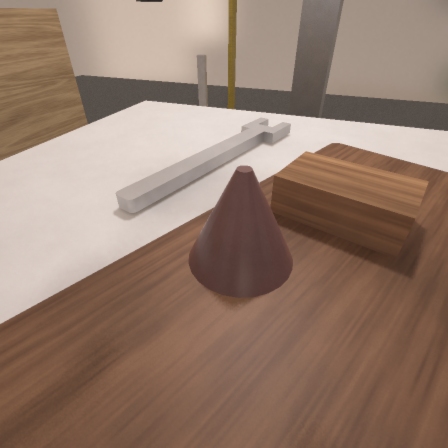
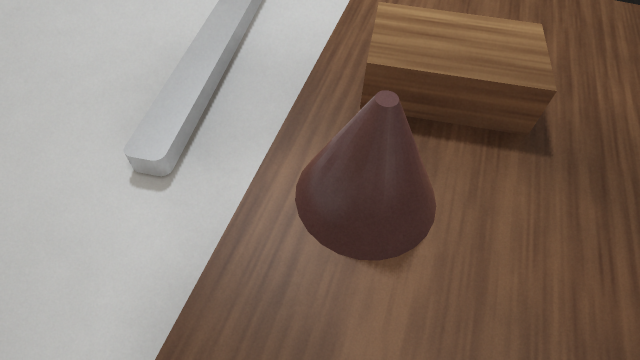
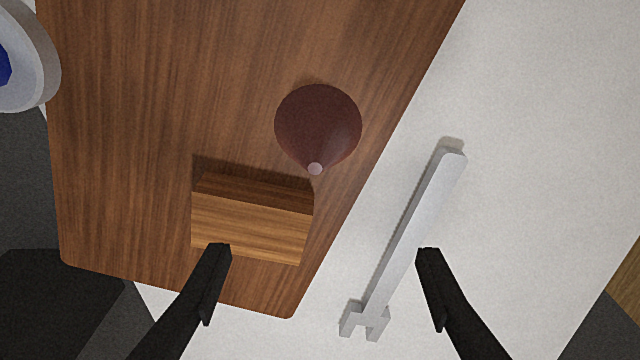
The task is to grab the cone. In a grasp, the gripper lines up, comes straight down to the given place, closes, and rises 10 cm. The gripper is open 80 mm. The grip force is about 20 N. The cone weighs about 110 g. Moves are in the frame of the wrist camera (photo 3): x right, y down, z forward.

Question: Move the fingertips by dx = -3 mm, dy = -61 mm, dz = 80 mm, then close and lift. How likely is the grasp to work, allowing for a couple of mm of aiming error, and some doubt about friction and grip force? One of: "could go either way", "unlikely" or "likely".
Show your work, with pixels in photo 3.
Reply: Open fingertips: (260, 137) and (374, 139)
Their height above the table: 47 mm
Way in: clear.
The fingers overlap it by 17 mm from their tips.
They meet a corner or a slope.
That's too steep for friction to hold.
Answer: unlikely
